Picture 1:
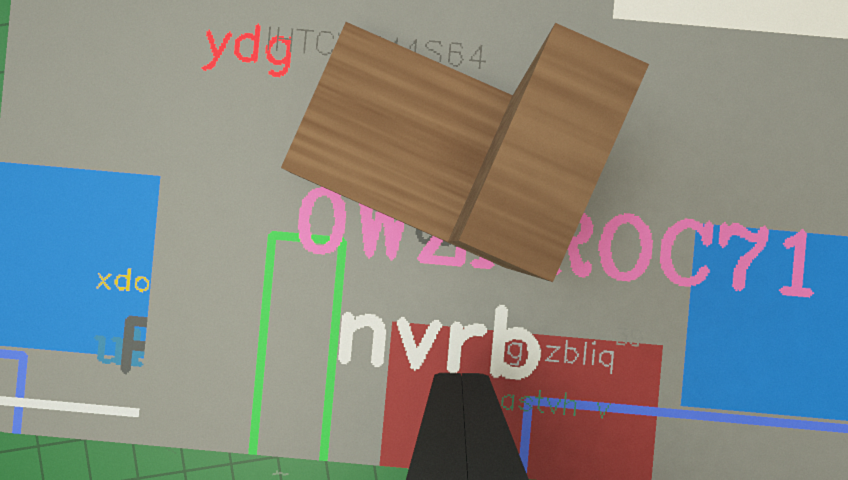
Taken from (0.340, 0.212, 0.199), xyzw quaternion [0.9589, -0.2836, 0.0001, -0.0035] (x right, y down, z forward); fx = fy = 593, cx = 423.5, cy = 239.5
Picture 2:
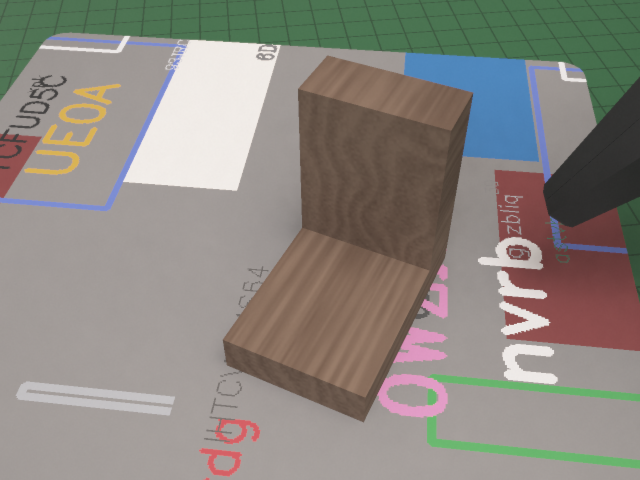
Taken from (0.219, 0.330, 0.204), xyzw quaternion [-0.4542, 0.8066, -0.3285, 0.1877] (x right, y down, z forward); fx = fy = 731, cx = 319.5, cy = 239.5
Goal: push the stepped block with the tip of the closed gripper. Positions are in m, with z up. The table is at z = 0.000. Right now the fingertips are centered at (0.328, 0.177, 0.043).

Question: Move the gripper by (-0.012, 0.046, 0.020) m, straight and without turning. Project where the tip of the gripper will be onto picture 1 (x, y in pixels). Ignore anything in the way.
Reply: (314, 263)

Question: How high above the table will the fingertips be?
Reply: 0.063 m

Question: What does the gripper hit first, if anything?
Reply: Nothing

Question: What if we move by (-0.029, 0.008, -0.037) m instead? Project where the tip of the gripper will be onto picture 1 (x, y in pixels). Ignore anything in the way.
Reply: (364, 383)

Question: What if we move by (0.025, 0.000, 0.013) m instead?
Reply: (551, 338)

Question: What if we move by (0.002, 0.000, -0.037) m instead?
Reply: (458, 352)

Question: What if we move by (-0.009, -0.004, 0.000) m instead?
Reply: (439, 412)

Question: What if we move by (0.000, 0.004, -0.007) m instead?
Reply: (450, 363)

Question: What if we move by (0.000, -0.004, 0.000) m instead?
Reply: (468, 395)

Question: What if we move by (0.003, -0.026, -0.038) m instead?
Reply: (504, 416)
